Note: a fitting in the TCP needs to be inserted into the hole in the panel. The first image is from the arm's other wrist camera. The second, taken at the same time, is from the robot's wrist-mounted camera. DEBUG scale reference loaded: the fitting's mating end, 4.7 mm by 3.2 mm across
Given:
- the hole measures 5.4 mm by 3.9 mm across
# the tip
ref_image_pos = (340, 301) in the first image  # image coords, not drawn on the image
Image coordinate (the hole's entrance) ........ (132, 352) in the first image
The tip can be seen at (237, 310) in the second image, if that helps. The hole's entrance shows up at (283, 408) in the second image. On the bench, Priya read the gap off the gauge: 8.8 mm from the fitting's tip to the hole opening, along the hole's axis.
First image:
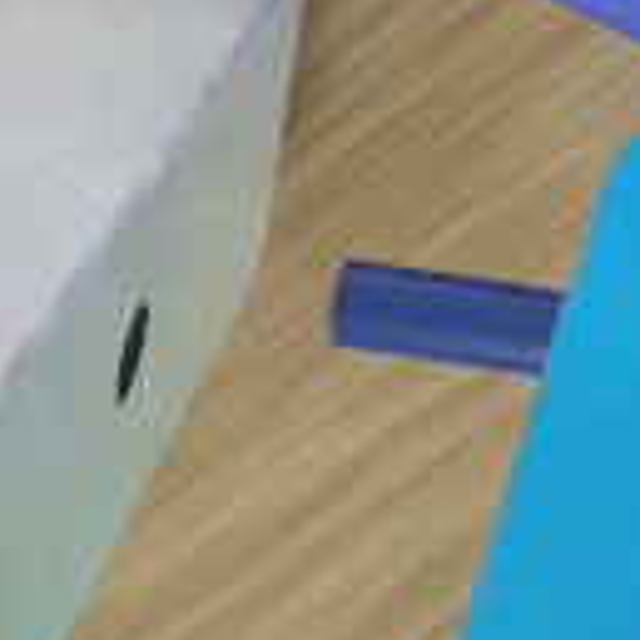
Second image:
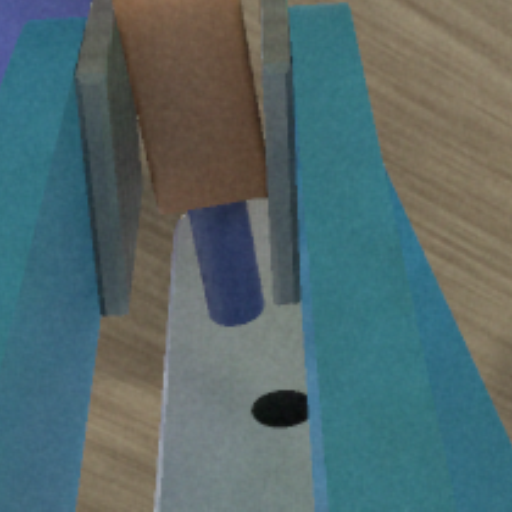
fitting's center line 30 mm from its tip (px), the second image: (181, 16)
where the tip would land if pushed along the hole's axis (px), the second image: (242, 391)
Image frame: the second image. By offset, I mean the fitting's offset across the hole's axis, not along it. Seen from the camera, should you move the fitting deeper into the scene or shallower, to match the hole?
Shallower
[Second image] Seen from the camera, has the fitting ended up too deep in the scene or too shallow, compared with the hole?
Too deep
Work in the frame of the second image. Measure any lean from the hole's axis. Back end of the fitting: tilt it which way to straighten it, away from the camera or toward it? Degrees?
Away from the camera, 4.0°
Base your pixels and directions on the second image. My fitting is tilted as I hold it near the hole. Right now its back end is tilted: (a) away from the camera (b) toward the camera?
b
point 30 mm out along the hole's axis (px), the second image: (269, 110)
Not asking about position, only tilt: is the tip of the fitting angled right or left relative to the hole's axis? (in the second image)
right
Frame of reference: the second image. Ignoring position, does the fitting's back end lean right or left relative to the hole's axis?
left
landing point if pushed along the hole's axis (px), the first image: (156, 267)
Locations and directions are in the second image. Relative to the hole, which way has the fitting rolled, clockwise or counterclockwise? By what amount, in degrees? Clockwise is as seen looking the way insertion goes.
counterclockwise, 2.7°
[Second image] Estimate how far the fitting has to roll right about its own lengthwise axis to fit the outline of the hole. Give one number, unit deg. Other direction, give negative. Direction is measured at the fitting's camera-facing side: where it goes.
-2.7
